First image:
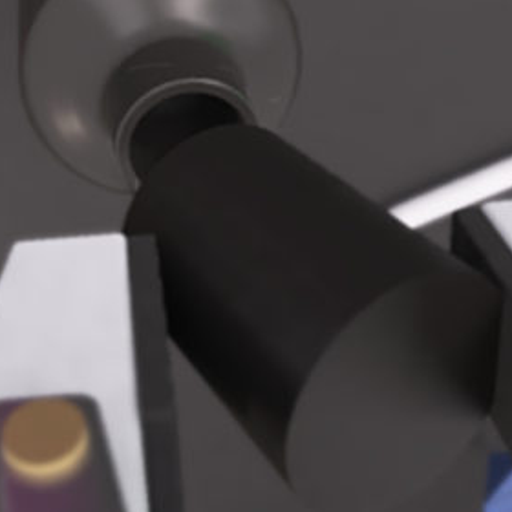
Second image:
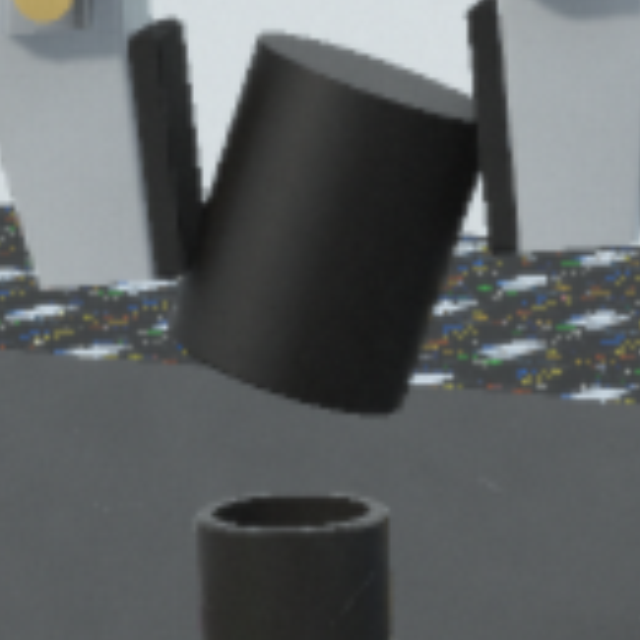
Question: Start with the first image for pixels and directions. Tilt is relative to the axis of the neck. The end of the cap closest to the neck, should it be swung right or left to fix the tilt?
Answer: It should be swung right.

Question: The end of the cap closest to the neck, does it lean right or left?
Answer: It leans left.

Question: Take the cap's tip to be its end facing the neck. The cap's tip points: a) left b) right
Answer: a

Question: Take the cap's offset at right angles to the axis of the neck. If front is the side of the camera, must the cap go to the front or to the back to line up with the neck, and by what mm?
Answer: To the front, 1.0 mm.

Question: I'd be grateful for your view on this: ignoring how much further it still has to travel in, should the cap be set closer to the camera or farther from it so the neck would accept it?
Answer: closer

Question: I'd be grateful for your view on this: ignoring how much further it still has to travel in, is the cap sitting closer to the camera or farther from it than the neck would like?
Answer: farther
